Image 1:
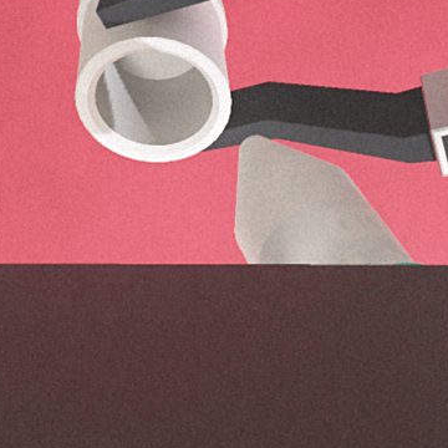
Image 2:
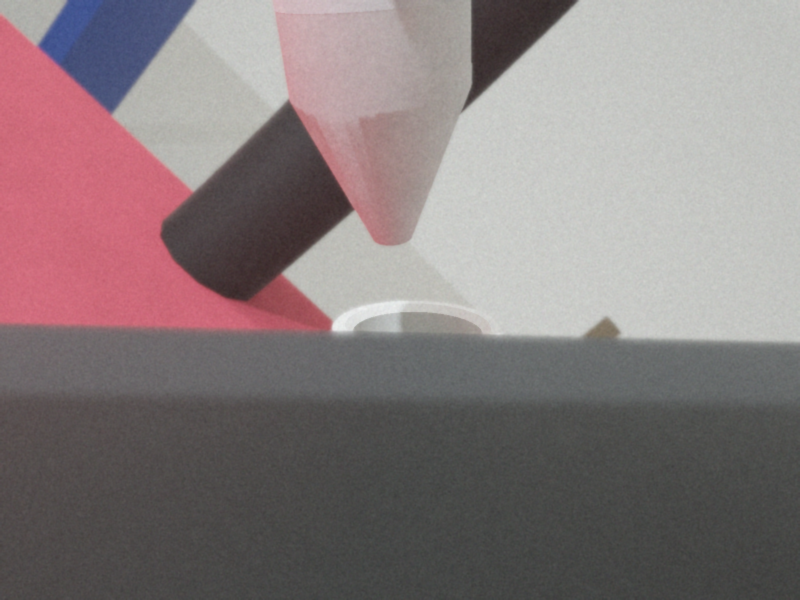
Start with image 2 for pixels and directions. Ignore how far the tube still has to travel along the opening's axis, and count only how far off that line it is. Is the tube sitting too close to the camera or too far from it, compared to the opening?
Too close
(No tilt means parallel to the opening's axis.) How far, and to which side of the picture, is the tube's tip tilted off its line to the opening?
4.6° to the right
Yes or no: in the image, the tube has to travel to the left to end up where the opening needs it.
No
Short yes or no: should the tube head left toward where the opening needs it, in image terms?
No
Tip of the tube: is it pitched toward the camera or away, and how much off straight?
Away, 15.3°
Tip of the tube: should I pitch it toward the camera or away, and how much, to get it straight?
Toward, 15.3°
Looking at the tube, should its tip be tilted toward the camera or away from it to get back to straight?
toward
